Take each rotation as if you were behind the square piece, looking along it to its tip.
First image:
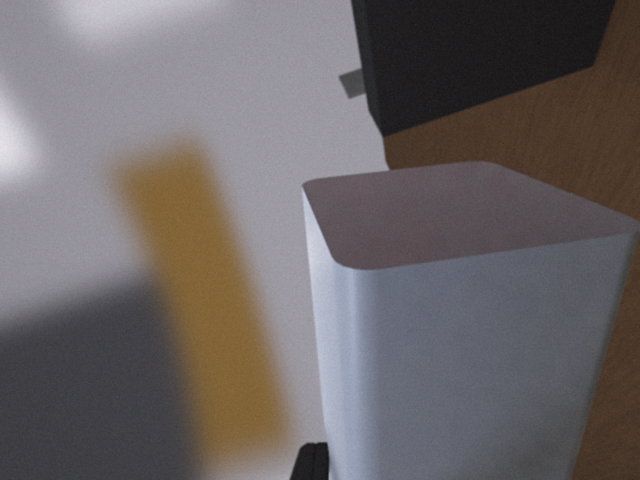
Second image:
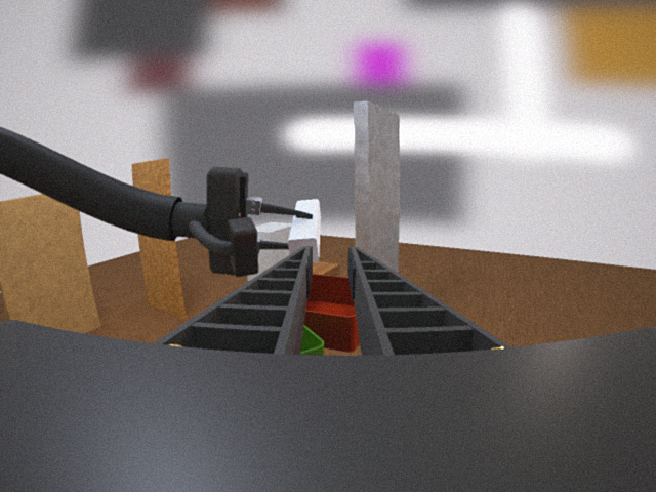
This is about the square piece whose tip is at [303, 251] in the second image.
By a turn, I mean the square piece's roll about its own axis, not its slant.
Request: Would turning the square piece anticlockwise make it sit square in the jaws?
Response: yes
